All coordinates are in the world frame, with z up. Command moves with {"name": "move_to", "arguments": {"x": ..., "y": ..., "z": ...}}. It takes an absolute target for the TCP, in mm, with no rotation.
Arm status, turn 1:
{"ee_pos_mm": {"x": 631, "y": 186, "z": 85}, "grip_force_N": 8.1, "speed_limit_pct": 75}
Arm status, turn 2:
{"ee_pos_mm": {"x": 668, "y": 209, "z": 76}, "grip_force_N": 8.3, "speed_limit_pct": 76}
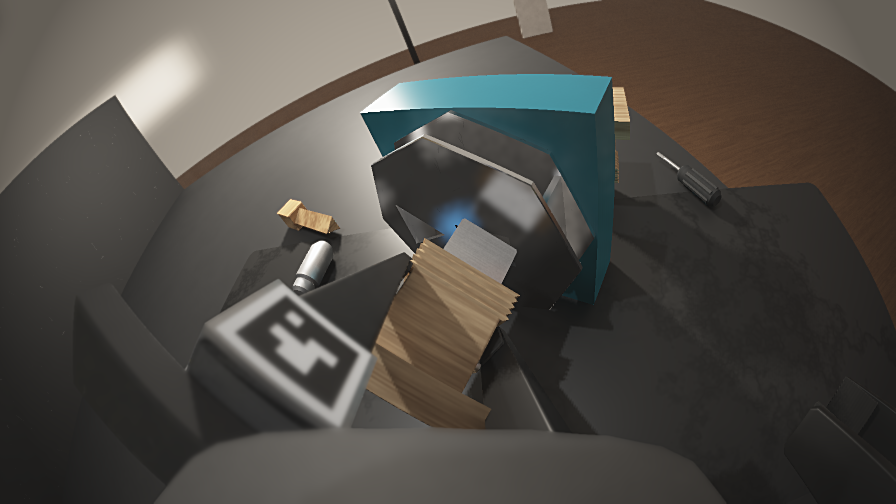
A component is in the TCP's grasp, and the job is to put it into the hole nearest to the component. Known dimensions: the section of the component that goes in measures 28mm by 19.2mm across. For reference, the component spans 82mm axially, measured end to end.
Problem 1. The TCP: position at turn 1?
{"x": 631, "y": 186, "z": 85}
